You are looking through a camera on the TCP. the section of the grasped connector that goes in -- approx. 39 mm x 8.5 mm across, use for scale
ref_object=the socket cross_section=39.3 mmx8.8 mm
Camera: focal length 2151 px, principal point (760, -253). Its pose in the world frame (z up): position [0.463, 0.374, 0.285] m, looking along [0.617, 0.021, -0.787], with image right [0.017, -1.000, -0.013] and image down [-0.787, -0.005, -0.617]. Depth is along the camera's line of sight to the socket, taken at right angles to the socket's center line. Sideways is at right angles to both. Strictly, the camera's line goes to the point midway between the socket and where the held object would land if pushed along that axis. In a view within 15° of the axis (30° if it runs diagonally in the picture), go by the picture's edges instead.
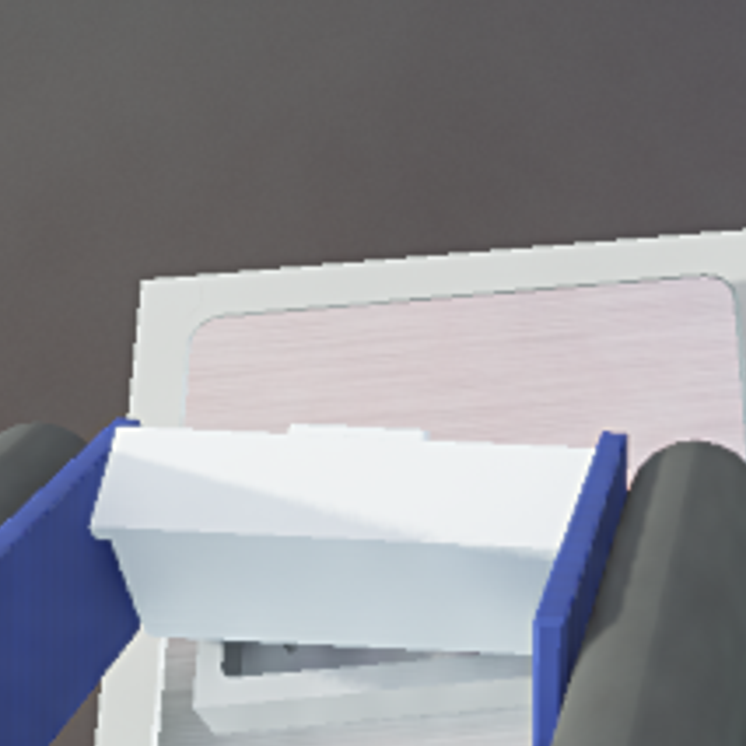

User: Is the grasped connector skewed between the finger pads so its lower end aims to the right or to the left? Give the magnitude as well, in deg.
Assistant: Left, 3 degrees

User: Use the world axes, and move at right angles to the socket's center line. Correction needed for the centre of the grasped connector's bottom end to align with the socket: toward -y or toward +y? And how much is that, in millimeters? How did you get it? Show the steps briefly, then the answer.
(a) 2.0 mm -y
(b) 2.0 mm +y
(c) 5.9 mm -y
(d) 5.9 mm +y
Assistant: Move to the right ≈ 5.3 mm, along [0.52, -0.85, 0.00]
Move further from the camera ≈ -2.7 mm, along [0.85, 0.52, 0.00]
y: 5.3 × -0.85 + -2.7 × 0.52 = -5.9 mm
So: c

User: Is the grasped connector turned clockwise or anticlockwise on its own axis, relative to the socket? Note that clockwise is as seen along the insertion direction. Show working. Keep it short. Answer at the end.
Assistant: Across its lower end, its midline runs from (154, 591) to (588, 611)
Matched to the socket, that would run from (149, 617) to (589, 586)
So it's rolled about 7° clockwise
So: Clockwise

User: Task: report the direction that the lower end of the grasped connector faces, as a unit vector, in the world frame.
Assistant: [-0.17, 0.03, -0.99]

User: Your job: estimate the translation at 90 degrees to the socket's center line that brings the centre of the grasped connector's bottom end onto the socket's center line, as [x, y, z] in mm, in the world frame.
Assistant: [0.5, -5.9, 0.0]

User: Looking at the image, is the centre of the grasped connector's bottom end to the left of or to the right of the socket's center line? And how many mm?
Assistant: Left, 5.3 mm

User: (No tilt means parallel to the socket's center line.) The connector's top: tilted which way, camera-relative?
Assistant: Away from the camera.

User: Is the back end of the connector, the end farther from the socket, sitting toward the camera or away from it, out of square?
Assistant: Away from it

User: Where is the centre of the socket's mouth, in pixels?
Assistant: (442, 607)

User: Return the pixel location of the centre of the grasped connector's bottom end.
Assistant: (371, 601)

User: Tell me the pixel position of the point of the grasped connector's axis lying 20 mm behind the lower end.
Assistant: (347, 488)

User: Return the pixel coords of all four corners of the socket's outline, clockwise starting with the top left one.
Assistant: (227, 577), (656, 539), (661, 638), (220, 678)

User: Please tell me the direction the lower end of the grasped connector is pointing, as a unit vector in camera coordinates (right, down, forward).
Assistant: [-0.02, 0.74, 0.67]

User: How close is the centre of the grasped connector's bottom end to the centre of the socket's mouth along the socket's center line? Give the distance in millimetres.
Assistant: 3.3 mm

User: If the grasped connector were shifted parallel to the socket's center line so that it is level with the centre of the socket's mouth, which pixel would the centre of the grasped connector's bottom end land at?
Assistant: (376, 612)
